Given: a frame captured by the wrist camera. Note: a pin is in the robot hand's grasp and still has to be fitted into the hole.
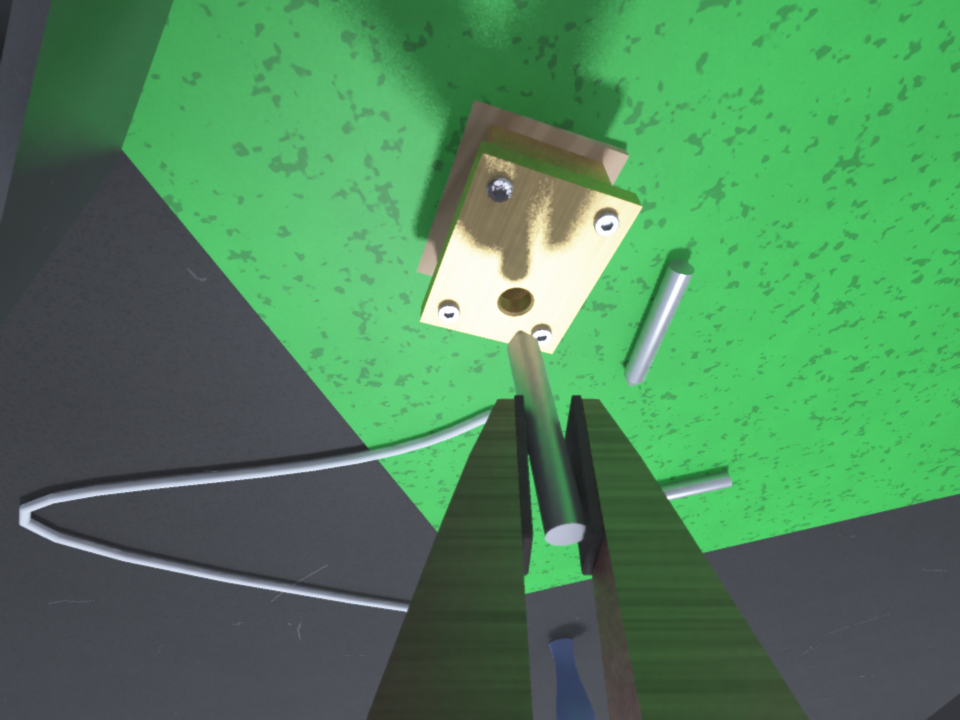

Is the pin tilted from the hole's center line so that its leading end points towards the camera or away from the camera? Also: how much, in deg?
Towards, 1 degree
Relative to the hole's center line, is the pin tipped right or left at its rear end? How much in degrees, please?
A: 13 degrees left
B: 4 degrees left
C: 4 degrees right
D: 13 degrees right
C
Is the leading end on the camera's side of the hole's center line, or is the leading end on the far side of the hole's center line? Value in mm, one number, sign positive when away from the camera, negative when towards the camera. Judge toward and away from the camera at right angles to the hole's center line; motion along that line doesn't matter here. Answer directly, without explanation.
+0.1
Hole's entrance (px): (515, 302)
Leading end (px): (519, 333)
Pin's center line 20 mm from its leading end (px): (535, 401)
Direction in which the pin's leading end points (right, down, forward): [-0.11, -0.70, 0.71]
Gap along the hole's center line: 10.8 mm
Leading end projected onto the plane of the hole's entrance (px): (516, 302)
